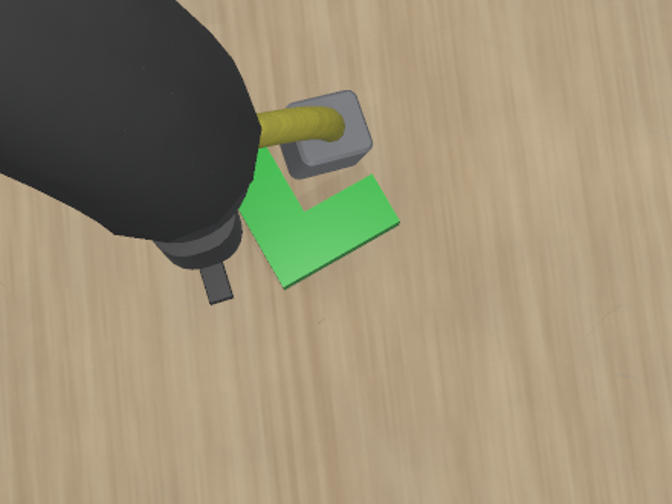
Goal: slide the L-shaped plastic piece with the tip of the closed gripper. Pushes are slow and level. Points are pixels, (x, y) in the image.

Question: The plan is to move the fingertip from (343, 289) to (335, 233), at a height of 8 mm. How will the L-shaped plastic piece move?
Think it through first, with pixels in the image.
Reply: In the image, it goes mostly up.
The center of mass is at (297, 212).
The push's line passes right of the center of mass.
Pushing up, right of the center of mass, turns it counterclockwise.
Answer: It slides, and turns counterclockwise by about 10° (seen from above).
